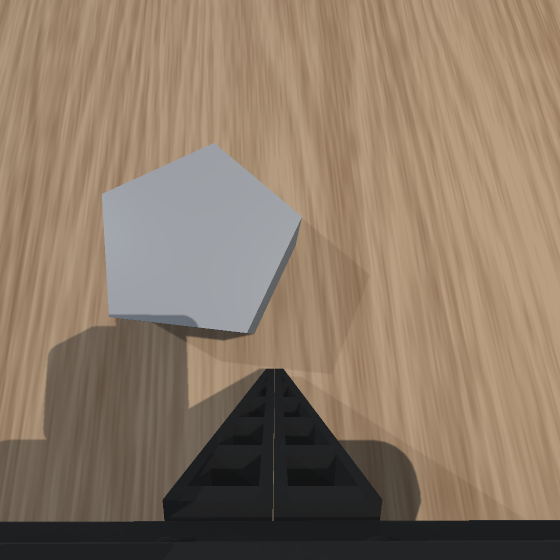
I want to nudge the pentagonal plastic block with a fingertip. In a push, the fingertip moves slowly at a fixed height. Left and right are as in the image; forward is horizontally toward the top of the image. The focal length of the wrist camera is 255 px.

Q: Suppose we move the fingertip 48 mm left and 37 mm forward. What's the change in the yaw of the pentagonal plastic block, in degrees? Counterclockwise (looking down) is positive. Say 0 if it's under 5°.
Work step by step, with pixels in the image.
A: The push goes from (274, 384) to (166, 295).
In the image, it goes mostly left.
The center of mass is at (206, 249). Projected to the push's height, it's at (212, 257).
The push's line passes below the center of mass.
Pushing left, below the center of mass, turns it clockwise.
Answer: -20
